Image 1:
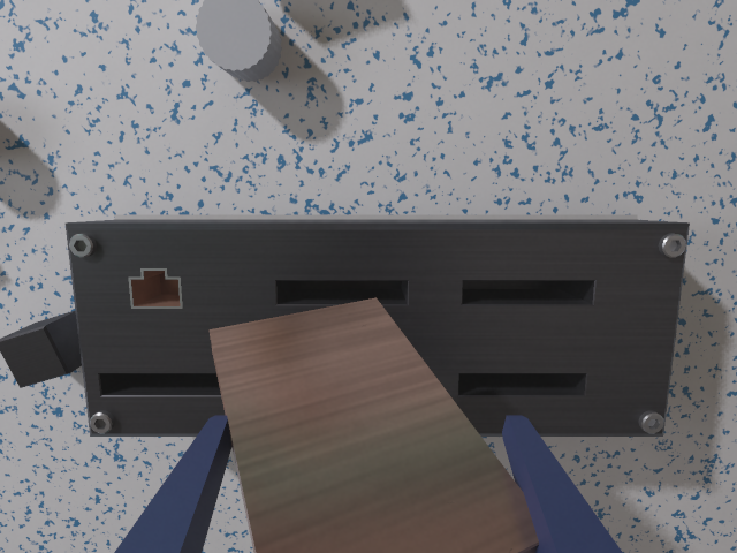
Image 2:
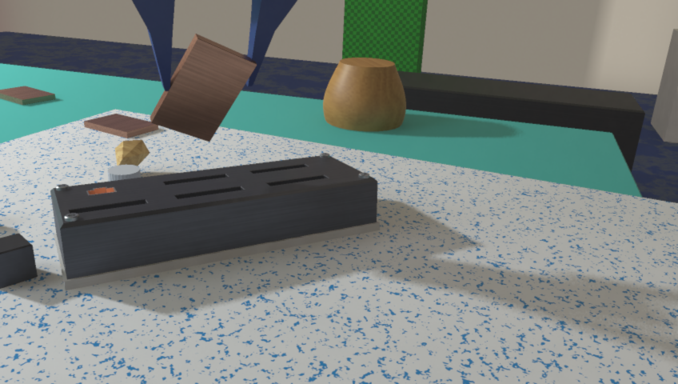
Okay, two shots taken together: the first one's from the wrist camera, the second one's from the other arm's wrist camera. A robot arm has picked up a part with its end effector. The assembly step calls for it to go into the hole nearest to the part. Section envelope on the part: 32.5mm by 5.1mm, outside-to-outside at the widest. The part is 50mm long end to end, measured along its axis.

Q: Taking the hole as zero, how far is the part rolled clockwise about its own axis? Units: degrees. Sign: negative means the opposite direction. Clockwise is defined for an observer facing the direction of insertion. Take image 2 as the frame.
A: 0
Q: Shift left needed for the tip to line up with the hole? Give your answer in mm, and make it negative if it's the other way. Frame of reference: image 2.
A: -6.5
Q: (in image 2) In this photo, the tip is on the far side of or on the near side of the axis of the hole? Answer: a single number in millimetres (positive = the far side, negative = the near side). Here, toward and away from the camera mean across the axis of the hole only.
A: -1.8
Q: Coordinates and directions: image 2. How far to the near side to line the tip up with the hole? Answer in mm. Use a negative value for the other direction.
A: -1.8
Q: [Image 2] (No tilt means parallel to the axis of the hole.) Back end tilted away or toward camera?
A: toward
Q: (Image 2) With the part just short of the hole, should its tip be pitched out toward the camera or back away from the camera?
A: Out toward the camera
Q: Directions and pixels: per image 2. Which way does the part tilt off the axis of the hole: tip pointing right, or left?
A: Left
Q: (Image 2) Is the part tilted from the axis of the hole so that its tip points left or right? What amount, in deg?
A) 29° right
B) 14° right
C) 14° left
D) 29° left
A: D
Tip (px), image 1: (298, 322)
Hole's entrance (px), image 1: (342, 292)
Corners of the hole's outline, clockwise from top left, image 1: (276, 281), (407, 281), (407, 304), (277, 304)
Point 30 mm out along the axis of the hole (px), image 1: (332, 325)
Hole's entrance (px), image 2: (196, 179)
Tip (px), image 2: (180, 130)
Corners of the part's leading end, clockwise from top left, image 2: (149, 117), (207, 136), (209, 142), (151, 123)
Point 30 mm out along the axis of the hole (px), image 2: (192, 123)
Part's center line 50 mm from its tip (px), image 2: (227, 49)
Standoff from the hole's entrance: 27.1 mm
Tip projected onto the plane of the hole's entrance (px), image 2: (183, 180)
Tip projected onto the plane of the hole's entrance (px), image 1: (315, 293)
